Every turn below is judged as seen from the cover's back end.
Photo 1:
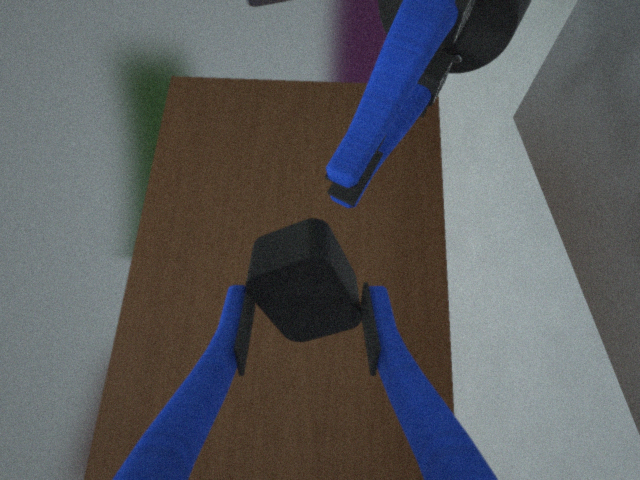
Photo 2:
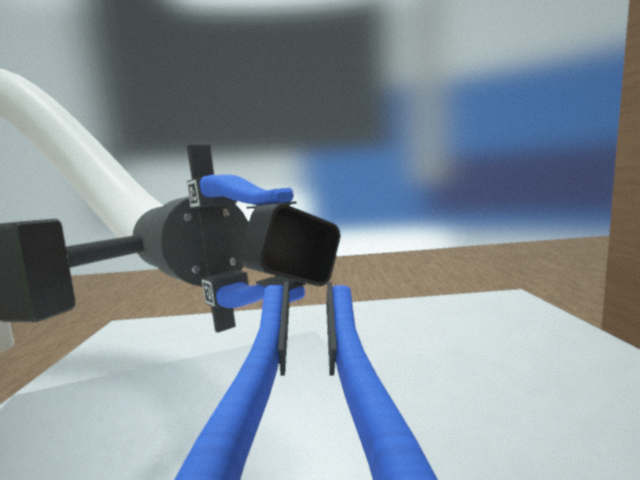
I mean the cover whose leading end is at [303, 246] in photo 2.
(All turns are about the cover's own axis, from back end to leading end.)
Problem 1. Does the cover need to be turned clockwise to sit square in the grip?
yes

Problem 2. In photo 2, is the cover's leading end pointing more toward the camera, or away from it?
toward
